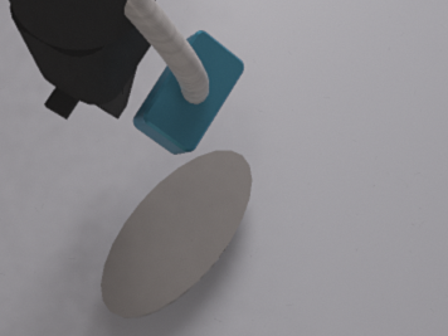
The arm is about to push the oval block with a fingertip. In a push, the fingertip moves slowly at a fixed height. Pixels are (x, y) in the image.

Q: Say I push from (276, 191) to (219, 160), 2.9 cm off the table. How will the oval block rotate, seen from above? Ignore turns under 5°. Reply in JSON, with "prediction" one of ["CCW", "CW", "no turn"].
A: {"prediction": "CCW"}

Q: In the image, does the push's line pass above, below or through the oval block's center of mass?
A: Above it

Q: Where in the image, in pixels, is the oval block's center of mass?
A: (177, 235)

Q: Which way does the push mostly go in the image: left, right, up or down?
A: left
